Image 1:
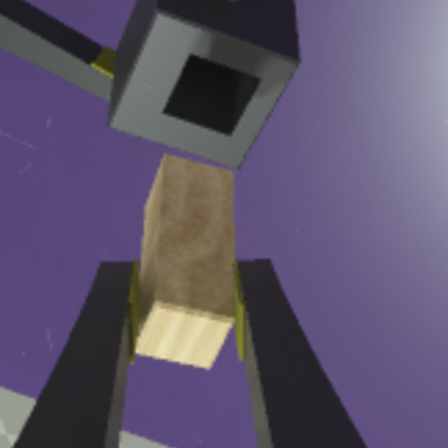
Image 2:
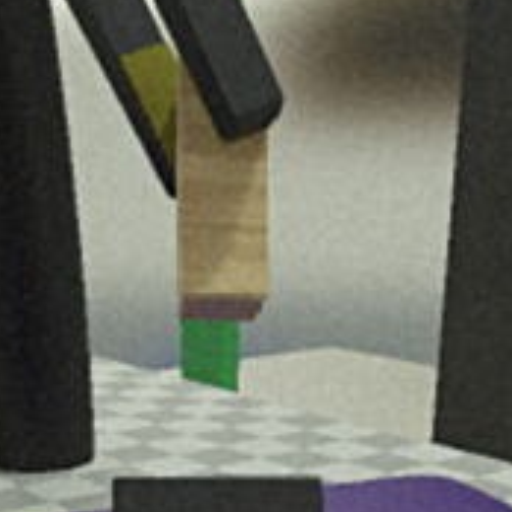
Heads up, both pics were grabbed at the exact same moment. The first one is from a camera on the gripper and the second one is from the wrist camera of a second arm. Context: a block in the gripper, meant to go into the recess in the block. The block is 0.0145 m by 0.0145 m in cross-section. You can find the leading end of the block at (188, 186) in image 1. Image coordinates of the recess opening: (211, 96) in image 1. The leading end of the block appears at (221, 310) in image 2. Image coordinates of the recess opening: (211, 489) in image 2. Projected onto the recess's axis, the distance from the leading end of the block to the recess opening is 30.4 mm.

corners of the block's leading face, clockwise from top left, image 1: (167, 154), (228, 170), (209, 215), (150, 201)
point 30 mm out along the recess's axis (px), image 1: (210, 184)
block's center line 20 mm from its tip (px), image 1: (186, 255)
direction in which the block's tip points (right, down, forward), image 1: [0.03, -0.73, 0.69]
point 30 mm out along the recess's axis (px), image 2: (210, 318)
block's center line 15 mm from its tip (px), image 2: (220, 223)
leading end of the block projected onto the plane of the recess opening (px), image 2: (222, 486)
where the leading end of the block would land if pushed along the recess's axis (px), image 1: (191, 97)
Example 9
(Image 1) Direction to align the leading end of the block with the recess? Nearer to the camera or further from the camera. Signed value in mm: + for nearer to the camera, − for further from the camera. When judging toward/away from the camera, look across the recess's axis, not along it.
0.4
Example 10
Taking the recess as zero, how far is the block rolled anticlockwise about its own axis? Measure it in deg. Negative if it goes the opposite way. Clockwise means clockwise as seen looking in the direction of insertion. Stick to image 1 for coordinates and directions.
5
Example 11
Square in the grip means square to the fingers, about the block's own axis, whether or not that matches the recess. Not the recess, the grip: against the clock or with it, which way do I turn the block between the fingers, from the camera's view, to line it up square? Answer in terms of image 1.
against
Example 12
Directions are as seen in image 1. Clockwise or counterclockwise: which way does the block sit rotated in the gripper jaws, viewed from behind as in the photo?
Clockwise
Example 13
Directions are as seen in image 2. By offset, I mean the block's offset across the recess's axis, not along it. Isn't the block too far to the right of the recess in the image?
Yes
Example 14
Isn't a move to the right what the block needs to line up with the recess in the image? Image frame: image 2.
No
